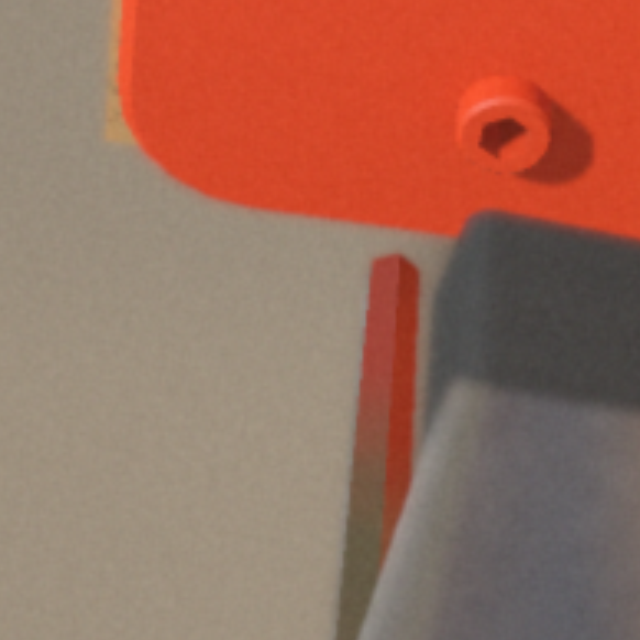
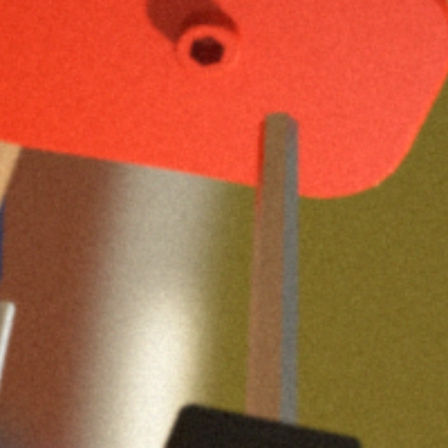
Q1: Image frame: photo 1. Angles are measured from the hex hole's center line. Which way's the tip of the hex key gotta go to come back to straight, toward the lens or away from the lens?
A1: Toward
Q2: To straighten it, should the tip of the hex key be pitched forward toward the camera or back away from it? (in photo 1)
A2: The tip should be pitched forward toward the camera.
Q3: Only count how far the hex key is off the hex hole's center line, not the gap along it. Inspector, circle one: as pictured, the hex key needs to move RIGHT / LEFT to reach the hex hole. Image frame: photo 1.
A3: Right
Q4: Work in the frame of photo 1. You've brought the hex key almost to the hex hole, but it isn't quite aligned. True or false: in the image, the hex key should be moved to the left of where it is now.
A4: False
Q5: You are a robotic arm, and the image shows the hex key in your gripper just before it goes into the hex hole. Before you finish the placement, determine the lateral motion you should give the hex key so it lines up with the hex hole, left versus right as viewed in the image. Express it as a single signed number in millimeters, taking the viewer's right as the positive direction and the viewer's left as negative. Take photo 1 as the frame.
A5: +8.1 mm
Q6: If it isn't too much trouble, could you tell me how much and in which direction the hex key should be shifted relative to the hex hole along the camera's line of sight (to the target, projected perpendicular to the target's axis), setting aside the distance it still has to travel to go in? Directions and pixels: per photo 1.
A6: 1.2 mm toward the camera
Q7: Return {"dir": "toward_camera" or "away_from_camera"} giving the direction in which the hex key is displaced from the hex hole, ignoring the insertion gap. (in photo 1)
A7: {"dir": "away_from_camera"}
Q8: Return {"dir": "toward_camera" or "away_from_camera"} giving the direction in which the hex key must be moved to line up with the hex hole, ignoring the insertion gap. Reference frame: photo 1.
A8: {"dir": "toward_camera"}
